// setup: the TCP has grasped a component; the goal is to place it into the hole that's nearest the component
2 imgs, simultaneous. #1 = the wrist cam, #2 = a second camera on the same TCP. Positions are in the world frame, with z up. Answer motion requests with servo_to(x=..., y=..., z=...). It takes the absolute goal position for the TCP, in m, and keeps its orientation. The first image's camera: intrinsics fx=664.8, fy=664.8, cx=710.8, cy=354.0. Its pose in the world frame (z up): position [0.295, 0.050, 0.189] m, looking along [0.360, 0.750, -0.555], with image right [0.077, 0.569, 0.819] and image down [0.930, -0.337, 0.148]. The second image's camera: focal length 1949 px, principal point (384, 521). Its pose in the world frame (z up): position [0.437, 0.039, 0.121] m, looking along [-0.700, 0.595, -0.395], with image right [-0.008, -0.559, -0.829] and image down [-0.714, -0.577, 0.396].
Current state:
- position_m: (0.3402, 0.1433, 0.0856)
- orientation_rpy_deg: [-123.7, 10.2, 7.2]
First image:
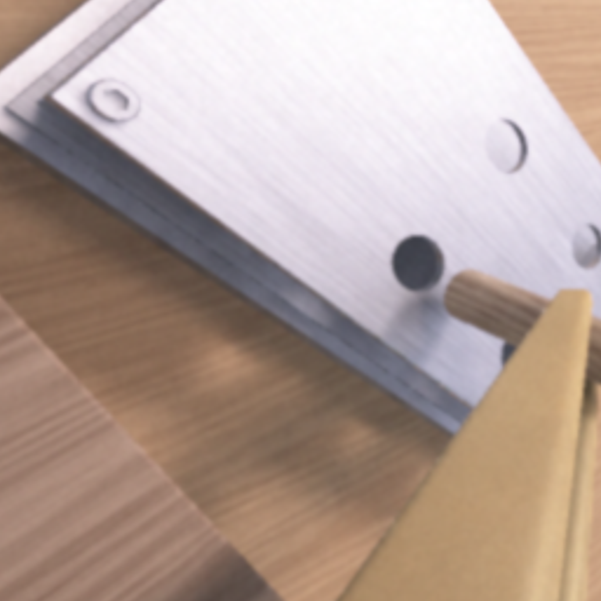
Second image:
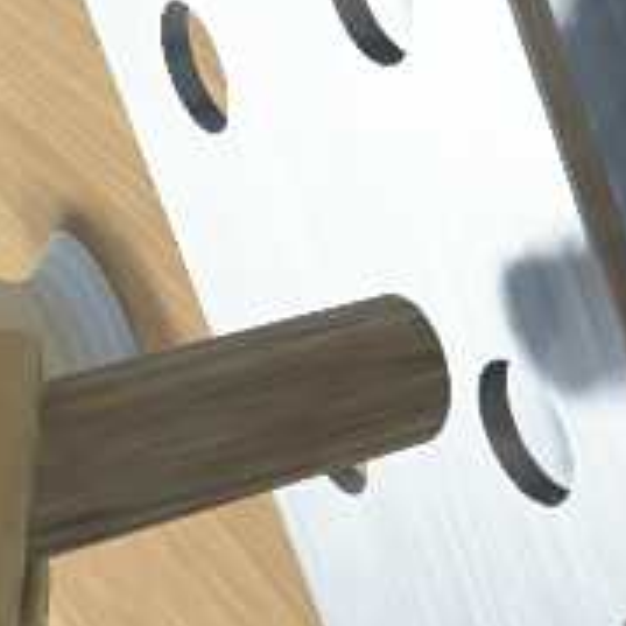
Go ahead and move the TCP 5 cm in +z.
servo_to(x=0.3402, y=0.1433, z=0.1356)

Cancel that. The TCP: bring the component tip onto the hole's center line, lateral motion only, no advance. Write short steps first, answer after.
Now at (0.3402, 0.1433, 0.0856)
Move by (-0.0081, -0.0048, 0.0000)
x: 0.3402 - 0.0081 = 0.3321
y: 0.1433 - 0.0048 = 0.1385
z: 0.0856 + 0.0000 = 0.0856
=> servo_to(x=0.3321, y=0.1385, z=0.0856)
